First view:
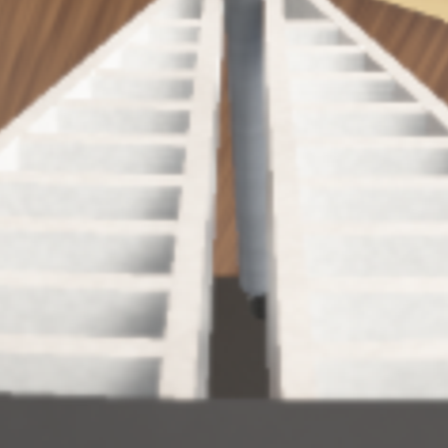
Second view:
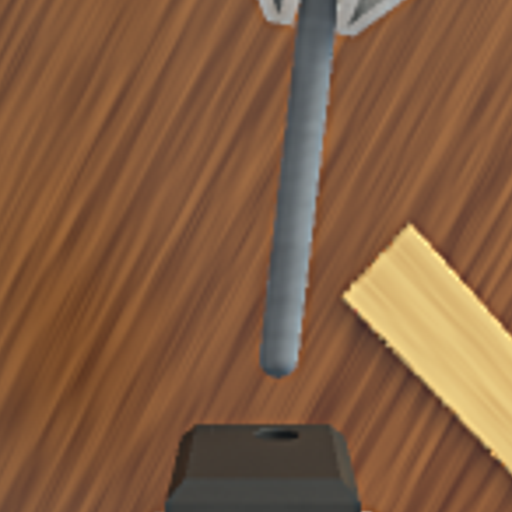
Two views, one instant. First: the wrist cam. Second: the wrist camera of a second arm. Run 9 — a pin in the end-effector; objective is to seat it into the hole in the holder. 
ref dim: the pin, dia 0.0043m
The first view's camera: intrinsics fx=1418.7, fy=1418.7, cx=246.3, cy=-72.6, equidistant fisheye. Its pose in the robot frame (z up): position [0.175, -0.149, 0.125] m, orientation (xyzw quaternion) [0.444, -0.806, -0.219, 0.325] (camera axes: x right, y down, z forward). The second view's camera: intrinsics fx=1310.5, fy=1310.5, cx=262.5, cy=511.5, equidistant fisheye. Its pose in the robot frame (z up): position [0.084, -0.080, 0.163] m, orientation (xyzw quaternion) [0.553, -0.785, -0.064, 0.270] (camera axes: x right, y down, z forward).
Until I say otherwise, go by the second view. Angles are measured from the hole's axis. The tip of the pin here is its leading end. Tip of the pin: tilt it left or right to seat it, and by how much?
Right by 6.4°
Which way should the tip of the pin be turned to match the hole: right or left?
Right
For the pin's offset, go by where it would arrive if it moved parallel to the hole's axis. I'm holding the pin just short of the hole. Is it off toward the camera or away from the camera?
It's off toward the camera.
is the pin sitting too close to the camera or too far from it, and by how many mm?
too close to the camera, 3 mm
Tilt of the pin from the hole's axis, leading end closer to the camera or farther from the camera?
Closer
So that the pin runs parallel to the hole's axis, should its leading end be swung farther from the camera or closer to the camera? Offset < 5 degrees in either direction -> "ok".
Farther
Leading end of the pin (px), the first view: (257, 290)
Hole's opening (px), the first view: (267, 302)
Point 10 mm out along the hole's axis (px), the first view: (256, 256)
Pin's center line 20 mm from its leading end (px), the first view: (251, 172)
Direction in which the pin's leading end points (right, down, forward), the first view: [0.04, 0.85, 0.53]
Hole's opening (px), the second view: (276, 434)
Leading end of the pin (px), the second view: (276, 377)
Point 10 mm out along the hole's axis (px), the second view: (277, 349)
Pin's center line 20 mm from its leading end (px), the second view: (296, 199)
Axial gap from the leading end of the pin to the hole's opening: 7 mm
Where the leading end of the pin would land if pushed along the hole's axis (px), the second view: (275, 442)
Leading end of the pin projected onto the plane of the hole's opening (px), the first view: (265, 324)
